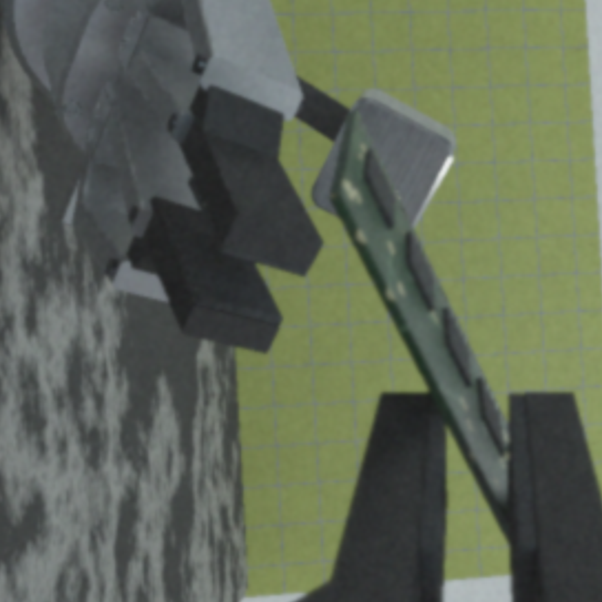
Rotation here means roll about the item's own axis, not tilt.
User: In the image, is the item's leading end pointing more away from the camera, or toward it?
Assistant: away
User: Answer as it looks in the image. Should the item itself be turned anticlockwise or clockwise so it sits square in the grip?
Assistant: clockwise
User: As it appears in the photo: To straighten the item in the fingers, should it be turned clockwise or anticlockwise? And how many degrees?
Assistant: 22° clockwise
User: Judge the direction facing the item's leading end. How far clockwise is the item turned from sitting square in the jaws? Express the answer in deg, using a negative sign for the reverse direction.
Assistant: +22
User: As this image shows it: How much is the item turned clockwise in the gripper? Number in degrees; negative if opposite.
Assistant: -22
